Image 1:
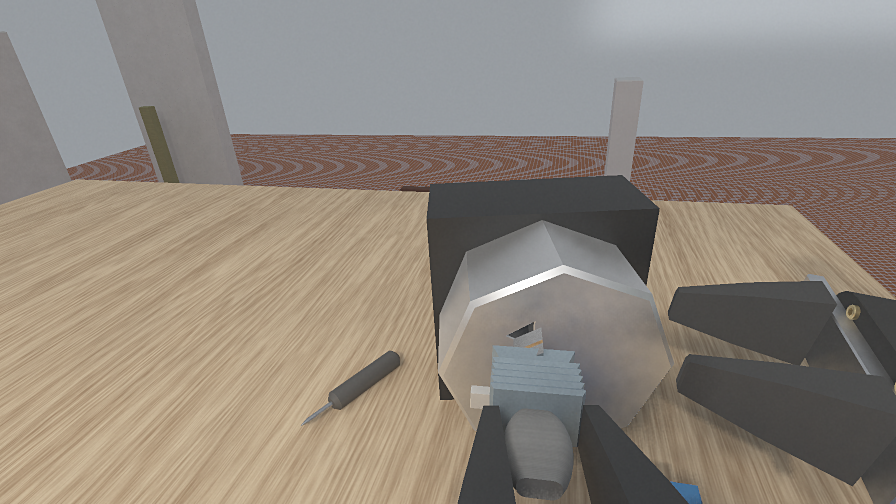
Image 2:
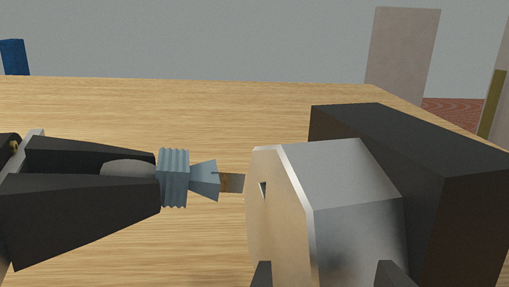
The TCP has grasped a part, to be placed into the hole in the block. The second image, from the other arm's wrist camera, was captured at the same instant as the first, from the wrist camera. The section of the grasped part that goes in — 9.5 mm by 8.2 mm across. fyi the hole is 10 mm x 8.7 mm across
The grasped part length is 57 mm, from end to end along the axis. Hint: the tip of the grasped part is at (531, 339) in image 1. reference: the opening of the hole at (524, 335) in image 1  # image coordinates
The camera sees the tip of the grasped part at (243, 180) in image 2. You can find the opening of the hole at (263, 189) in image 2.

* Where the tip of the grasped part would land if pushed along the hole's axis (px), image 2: (263, 178)
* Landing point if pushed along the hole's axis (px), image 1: (526, 321)
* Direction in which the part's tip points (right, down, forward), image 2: [0.97, 0.08, 0.23]
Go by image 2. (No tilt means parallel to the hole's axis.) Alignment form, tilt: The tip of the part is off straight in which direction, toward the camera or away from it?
The tip is off straight by 4° toward the camera.
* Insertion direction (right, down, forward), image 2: [0.95, -0.08, 0.31]
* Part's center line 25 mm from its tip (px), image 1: (534, 389)
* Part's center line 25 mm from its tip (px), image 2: (184, 177)
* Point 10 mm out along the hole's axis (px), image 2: (241, 191)
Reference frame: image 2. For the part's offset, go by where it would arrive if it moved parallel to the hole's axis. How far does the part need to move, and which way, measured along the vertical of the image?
4.6 mm toward the bottom
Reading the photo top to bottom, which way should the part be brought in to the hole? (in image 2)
Toward the bottom
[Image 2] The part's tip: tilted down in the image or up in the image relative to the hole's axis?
Down
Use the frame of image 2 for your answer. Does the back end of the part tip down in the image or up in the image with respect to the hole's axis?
Up
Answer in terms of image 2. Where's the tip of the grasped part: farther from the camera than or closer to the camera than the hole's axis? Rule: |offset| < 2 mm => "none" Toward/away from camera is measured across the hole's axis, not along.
Closer
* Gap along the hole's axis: 9.6 mm
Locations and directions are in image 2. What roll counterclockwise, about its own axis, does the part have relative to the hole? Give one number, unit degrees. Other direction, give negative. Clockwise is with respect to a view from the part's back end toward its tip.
-2
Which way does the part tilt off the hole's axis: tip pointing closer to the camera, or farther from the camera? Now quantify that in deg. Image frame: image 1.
9 degrees farther
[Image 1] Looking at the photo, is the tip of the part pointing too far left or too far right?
It's pointing too far right.
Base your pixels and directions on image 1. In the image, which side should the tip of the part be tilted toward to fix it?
Left
